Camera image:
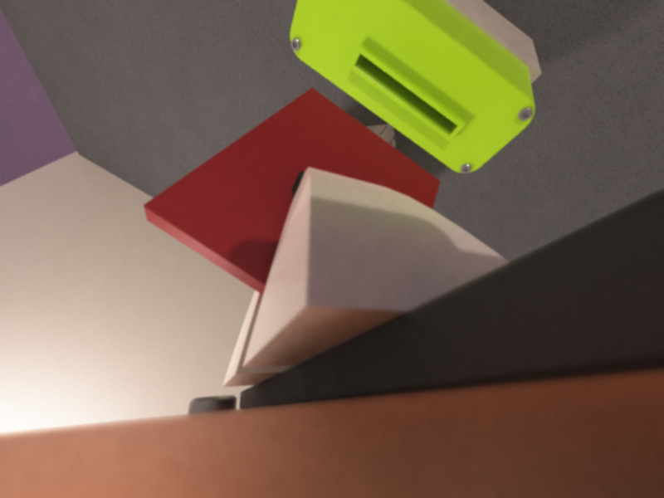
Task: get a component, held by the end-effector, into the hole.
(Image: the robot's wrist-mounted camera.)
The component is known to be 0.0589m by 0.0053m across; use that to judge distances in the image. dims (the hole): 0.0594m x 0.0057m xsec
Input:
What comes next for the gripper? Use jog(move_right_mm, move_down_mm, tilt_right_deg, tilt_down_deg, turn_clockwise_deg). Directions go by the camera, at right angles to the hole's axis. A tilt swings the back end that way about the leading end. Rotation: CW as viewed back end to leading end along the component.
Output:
jog(0.0, 0.0, 0, 0, 0)
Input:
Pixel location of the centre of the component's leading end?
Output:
[374, 140]
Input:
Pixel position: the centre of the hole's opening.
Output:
[406, 96]
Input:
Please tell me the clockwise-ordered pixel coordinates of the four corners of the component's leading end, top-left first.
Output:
[312, 87], [440, 180], [431, 189], [307, 100]
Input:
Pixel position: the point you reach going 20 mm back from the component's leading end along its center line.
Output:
[356, 166]
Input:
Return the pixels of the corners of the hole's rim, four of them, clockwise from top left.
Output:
[360, 53], [457, 126], [449, 135], [354, 65]
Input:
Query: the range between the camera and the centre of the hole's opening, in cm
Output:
15.9 cm
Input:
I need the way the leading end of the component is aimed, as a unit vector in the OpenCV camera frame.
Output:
[0.40, -0.68, 0.62]
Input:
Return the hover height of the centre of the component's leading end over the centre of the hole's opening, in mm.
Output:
51.9 mm
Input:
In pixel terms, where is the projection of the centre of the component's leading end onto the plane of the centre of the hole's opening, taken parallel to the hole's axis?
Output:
[406, 96]
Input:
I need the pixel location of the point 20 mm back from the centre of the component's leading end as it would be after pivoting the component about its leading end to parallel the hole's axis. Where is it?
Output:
[356, 166]
